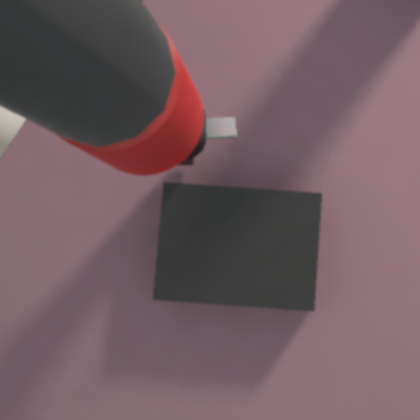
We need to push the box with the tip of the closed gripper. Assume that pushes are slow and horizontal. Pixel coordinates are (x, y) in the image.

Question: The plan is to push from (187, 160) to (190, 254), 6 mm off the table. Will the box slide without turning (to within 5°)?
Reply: No.
